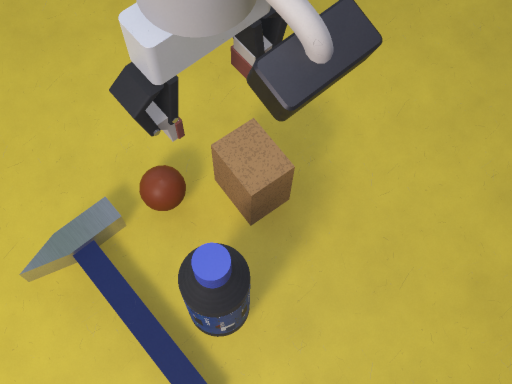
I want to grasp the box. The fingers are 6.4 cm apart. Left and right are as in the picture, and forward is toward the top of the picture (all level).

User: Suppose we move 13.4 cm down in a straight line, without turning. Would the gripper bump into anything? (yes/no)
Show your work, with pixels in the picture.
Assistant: Path of the gripper's tip: [208, 98] to [216, 174]
Height above the table: 17.5 cm to 4.1 cm
After 10.0 cm, a finger hits the box at [235, 129].
Answer: yes
